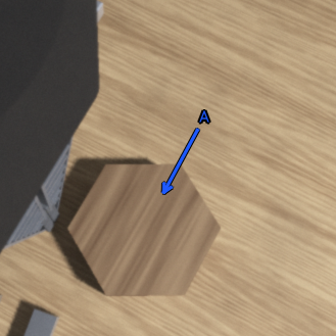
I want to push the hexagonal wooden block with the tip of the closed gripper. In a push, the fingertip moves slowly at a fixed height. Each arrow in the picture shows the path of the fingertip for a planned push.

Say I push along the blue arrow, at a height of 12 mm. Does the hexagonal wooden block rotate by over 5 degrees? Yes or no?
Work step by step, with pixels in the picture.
The push goes from (197, 129) to (163, 192).
In the picture, it goes mostly down.
The center of mass is at (142, 231).
The push's line passes through the center of mass.
Pushing down, through the center of mass, slides it with almost no turn.
Answer: No
